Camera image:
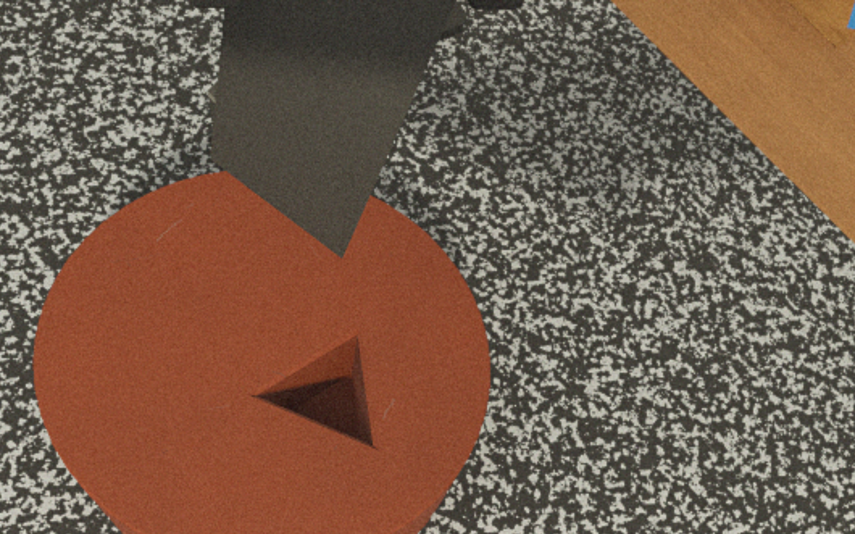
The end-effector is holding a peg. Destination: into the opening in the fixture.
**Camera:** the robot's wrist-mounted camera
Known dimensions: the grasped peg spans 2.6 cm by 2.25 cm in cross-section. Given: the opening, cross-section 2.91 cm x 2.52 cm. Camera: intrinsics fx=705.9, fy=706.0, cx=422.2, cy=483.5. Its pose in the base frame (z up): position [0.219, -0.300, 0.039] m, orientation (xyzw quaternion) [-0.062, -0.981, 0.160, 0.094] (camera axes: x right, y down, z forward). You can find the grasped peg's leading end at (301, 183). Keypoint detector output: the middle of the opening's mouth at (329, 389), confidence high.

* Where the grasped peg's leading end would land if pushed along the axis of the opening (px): (300, 339)
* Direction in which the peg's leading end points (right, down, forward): [-0.34, 0.23, 0.91]

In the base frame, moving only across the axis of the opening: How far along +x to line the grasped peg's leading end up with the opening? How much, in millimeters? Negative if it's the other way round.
-5.3

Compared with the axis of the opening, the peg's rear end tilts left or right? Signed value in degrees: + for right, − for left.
+10

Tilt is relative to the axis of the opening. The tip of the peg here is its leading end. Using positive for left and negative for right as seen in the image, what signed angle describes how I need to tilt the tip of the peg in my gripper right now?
-10°
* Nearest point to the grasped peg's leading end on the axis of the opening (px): (342, 249)
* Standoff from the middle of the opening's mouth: 51.1 mm

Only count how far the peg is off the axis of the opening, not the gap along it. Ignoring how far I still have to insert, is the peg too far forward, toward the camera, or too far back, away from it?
It's too far back.

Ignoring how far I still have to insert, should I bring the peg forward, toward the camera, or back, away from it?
I should bring it forward.
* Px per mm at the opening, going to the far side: 3.9

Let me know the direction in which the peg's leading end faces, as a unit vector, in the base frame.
[0.16, -0.11, -0.98]

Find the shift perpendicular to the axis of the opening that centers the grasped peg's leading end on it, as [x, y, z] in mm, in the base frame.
[-5.3, 13.3, 0.0]
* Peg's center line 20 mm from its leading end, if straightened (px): (302, 82)

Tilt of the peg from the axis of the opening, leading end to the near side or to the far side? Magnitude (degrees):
5 deg to the far side

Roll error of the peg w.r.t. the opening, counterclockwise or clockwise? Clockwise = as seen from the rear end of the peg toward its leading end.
Clockwise

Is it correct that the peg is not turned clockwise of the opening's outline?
No
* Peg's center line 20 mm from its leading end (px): (326, 97)
